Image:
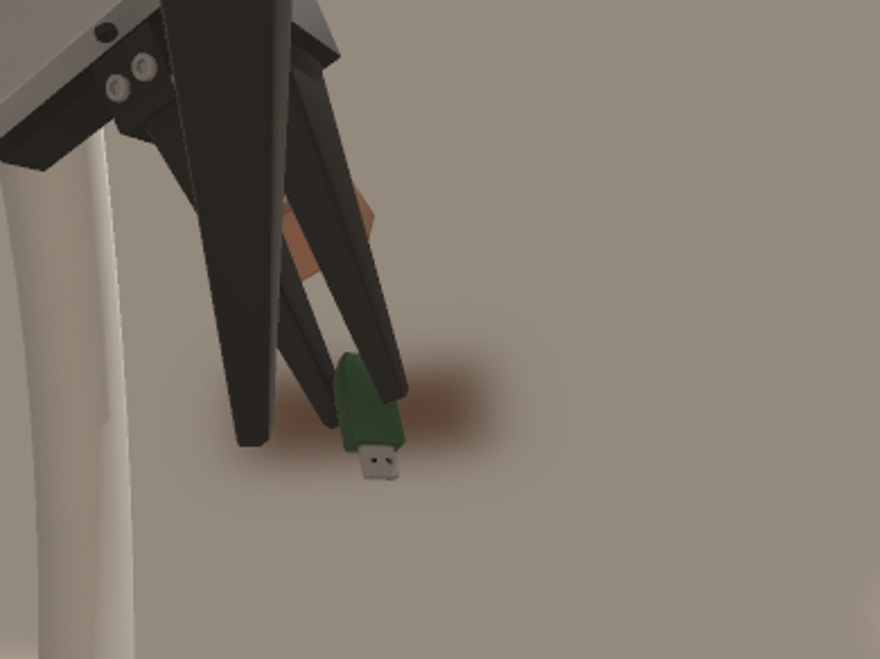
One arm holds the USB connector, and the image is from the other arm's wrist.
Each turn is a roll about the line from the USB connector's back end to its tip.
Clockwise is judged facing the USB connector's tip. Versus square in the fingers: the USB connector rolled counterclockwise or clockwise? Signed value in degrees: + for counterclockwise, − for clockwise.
30

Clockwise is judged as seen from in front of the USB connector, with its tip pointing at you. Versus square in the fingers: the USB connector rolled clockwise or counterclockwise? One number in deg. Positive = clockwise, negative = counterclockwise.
-30

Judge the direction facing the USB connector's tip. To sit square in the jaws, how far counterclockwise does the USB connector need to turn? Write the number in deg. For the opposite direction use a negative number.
-30
